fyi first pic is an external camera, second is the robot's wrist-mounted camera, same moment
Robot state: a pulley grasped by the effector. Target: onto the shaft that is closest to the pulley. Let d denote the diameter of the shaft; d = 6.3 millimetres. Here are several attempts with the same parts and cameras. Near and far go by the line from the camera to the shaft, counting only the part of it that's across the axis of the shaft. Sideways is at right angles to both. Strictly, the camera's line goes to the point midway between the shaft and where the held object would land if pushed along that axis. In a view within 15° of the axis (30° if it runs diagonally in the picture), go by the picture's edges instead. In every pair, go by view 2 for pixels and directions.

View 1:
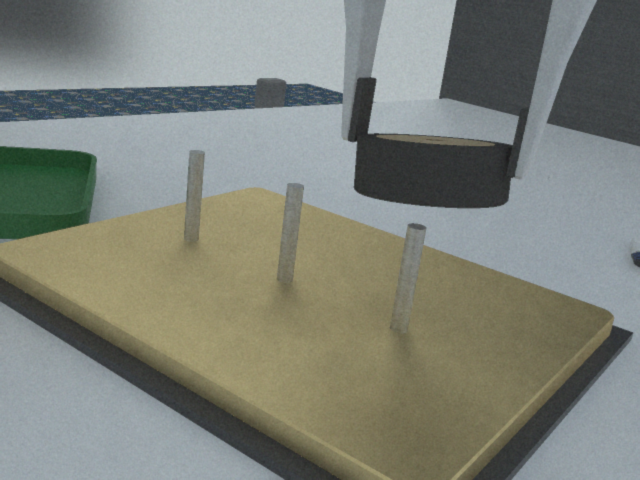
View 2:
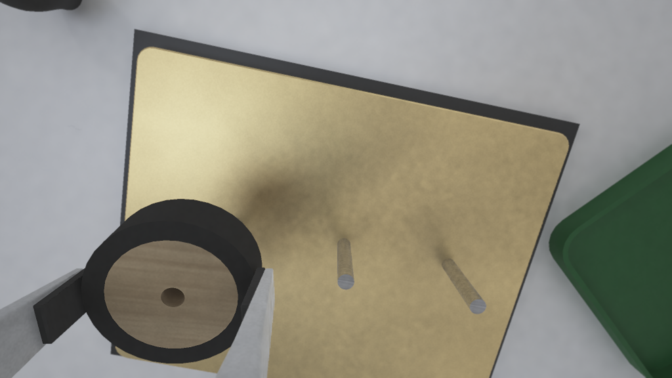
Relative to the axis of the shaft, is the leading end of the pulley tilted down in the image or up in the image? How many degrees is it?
Up, 6.2°

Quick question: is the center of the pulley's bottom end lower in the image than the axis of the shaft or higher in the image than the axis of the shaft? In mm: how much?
Higher, 2 mm

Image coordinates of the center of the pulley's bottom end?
[188, 265]

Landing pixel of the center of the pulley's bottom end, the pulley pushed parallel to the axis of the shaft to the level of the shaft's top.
[201, 252]

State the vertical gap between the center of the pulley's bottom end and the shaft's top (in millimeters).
12 mm

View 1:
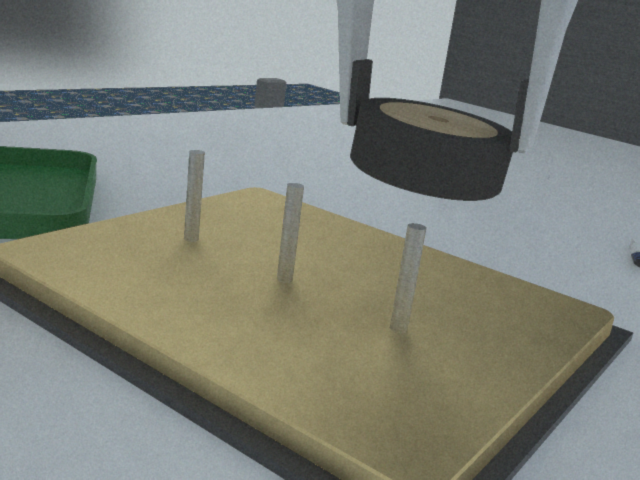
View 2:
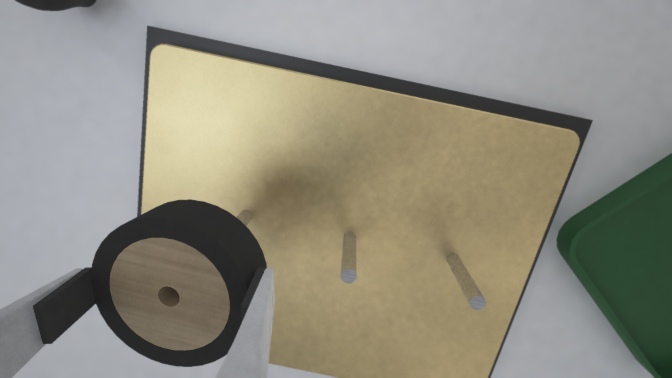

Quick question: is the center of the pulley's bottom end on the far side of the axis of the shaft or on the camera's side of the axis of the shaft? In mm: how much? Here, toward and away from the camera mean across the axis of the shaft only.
Camera's side, 1 mm

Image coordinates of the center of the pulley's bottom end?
[198, 267]

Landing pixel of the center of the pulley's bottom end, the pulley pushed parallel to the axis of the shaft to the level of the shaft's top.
[218, 244]

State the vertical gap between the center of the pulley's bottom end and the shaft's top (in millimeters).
18 mm

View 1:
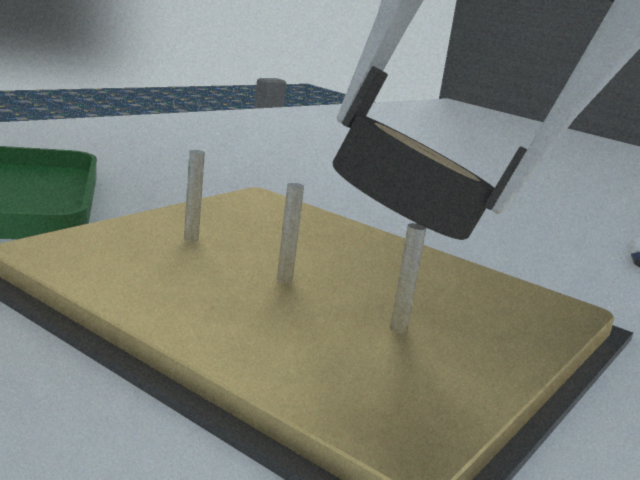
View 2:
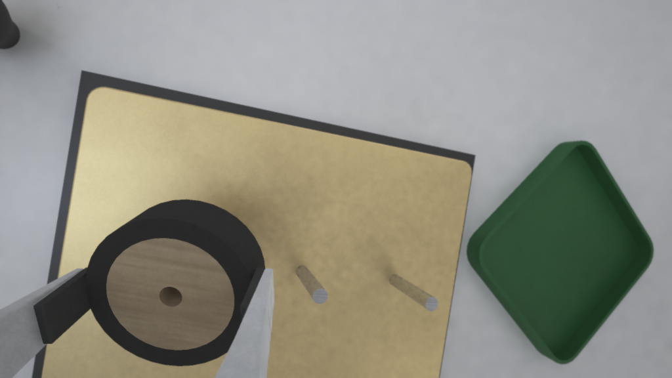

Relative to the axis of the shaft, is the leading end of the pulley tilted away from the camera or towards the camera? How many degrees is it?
Towards, 18.5°

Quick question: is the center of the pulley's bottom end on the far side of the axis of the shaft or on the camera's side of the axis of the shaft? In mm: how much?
Camera's side, 10 mm

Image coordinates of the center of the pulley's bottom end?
[193, 267]

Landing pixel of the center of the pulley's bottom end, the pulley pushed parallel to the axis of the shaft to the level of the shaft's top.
[195, 260]

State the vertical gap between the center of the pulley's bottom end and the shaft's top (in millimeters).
10 mm
